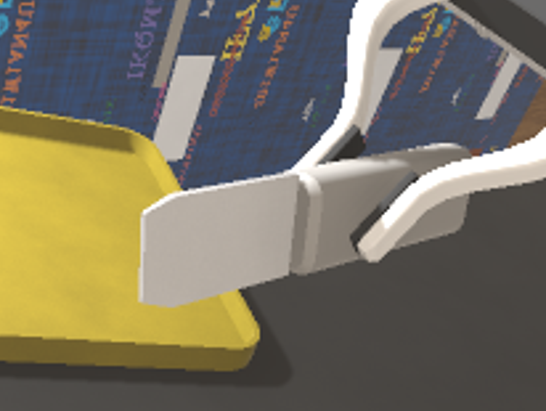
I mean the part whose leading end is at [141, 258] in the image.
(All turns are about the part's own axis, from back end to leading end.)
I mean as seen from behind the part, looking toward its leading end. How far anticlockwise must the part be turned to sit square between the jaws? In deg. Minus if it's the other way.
18.6

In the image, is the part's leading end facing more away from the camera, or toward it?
Toward

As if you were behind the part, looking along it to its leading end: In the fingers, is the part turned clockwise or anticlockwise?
Clockwise
